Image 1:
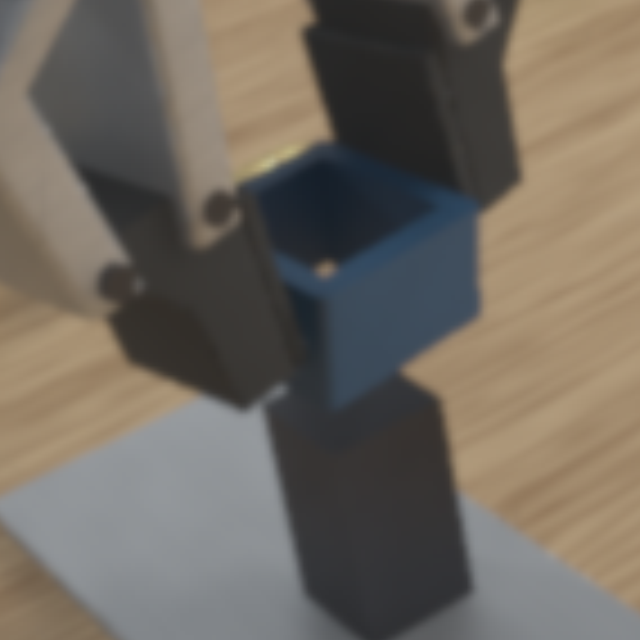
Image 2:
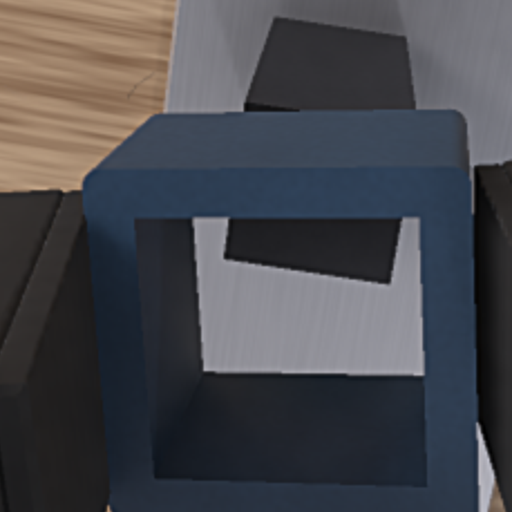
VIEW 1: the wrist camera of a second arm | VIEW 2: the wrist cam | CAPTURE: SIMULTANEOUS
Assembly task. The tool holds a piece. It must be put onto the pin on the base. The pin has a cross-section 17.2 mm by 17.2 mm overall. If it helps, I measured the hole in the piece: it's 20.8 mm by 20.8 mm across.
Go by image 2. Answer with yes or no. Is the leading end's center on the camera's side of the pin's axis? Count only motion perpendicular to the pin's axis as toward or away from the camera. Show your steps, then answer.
Image 2: leading end at [310, 264], pin at [318, 195]
Image 1: leading end at [329, 324], pin at [350, 401]
Let g be the gap along the axis, d the offset away from image 2's camera, and s the offset to the right in image 2
s ≈ -0.1 mm
In image 2 it looks 6.1 mm out along the axis: 0.42 g + 0.91 d = 6.1
In image 1 it looks 10.1 mm out along the axis: 0.83 g + 0.47 d - 0.28 s = 10.1
Solving: g = 11.3 mm, d = 1.5 mm
Final answer: no
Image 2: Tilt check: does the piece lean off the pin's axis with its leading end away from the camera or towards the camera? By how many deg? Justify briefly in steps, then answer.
Leading end at [310, 264]
10 mm back along its center line: [293, 314]
If it were straight, that would be at [303, 326]
The difference has a component of 9.6 px towards the camera
At about 11.17 px/mm, that's 9.6 / 11.17 = 0.9 mm
Its back end leans asin(0.9 / 10) = 5° that way, so its leading end points away from the camera
Final answer: 5° away
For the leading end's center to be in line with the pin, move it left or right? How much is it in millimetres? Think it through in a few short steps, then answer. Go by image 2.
Leading end at [310, 264], pin at [318, 195]
Gap along the axis ≈ 11.2 mm
Pushed straight on, it lands at [316, 209]
Its miss has a component of 0.9 px left
Scale that way ≈ 10.03 px/mm
Offset = 0.9 / 10.03 = 0.1 mm
Final answer: 0.1 mm right
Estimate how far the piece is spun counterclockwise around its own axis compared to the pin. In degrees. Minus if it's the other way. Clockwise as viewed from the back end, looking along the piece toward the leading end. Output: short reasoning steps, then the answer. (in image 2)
Across its leading end, its midline runs from [156, 264] to [470, 265]
Matched to the pin, that would run from [156, 234] to [468, 295]
So it's rolled about 11° counterclockwise
Final answer: 11
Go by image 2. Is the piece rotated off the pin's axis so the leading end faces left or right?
right
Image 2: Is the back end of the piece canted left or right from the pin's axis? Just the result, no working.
left
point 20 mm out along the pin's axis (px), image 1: [324, 269]
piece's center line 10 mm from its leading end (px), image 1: [325, 257]
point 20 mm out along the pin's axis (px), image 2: [307, 300]
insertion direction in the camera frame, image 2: [0.04, -0.25, 0.97]
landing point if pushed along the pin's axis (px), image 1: [343, 396]
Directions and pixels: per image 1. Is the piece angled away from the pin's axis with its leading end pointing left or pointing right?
left
